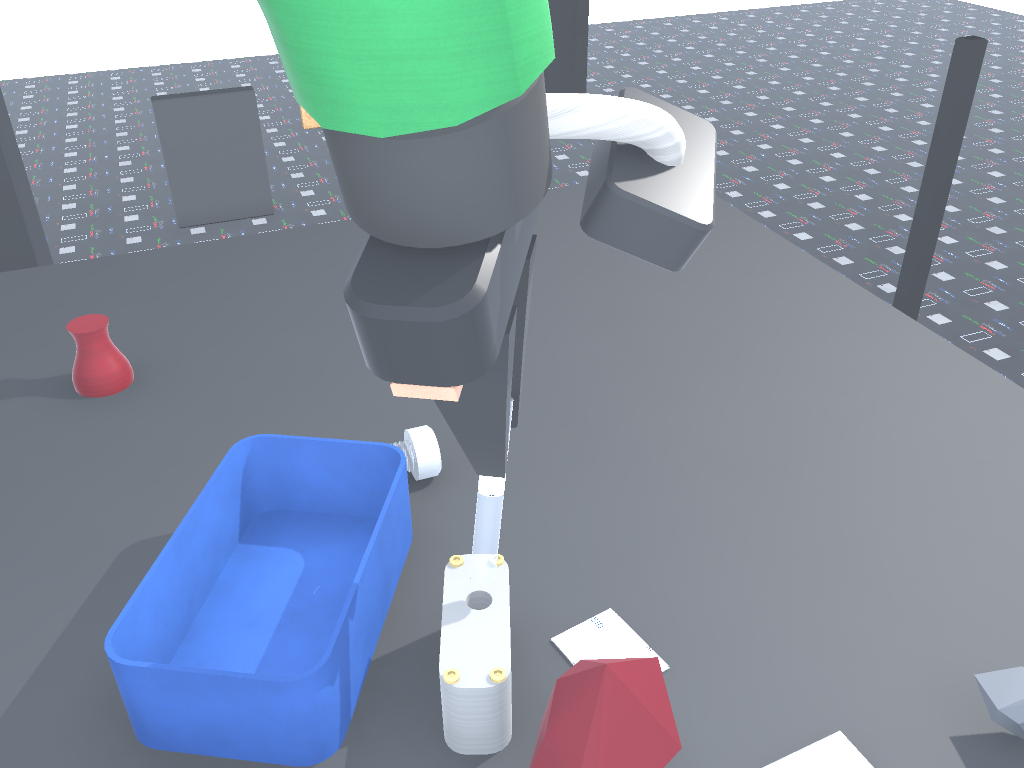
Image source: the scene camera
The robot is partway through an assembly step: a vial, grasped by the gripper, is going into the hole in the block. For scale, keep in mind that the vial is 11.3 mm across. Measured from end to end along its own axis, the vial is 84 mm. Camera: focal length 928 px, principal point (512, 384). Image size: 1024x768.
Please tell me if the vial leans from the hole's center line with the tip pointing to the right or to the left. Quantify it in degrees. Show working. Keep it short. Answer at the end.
Tip at (482, 580)
30 mm back along its center line: (488, 517)
If it were straight, that would be at (480, 528)
The difference has a component of 8.6 px to the right
At about 2.33 px/mm, that's 8.6 / 2.33 = 3.7 mm
Its top leans asin(3.7 / 30) = 7° that way, so its tip points to the left
Final answer: Left, 7°
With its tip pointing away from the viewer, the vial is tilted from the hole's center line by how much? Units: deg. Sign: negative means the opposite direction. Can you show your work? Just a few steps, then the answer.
Tip at (482, 580)
30 mm back along its center line: (488, 517)
If it were straight, that would be at (480, 528)
The difference has a component of 13.5 px away from the viewer
At about 1.54 px/mm, that's 13.5 / 1.54 = 8.8 mm
Its top leans asin(8.8 / 30) = 17° that way, so its tip points toward the viewer
Final answer: -17
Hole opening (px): (479, 600)
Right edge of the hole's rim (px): (492, 599)
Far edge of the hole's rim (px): (478, 590)
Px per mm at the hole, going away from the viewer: 1.6
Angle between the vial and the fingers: 35°
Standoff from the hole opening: 11.4 mm
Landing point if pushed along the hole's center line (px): (482, 598)
